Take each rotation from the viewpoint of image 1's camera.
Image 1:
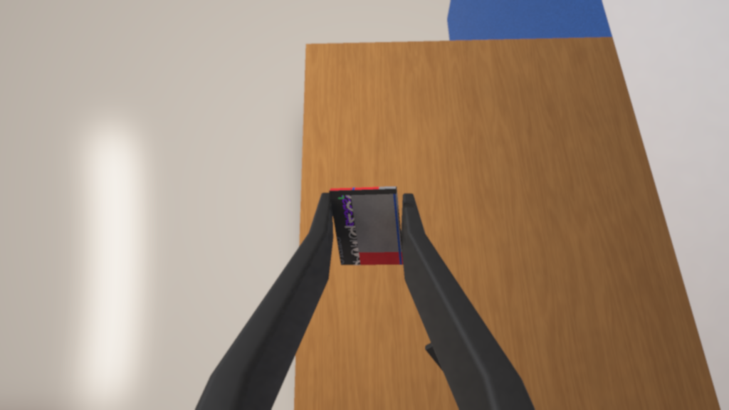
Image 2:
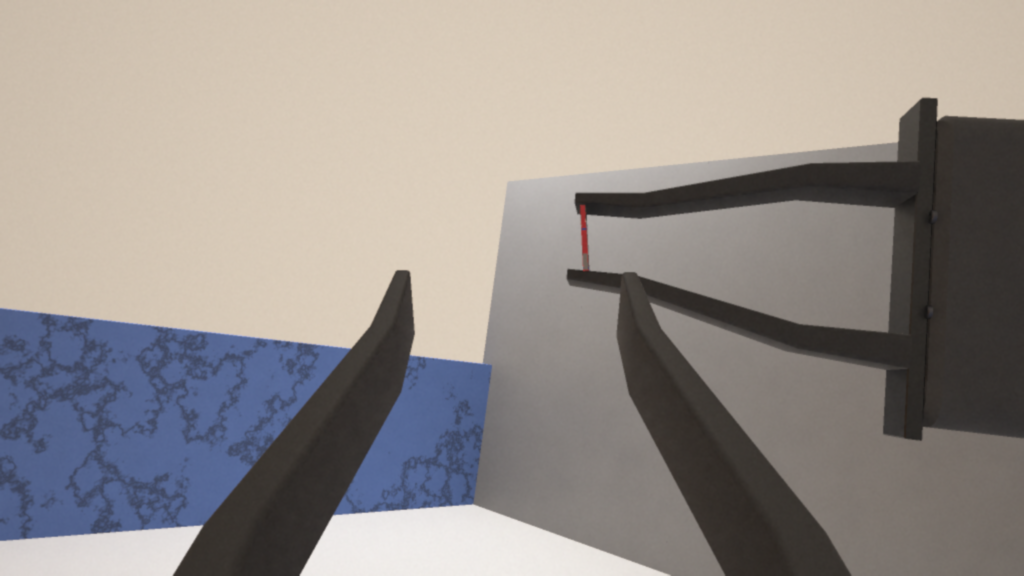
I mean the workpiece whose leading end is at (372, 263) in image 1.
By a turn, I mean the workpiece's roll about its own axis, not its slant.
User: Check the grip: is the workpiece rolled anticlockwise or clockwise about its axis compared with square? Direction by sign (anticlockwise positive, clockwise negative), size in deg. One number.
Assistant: -9
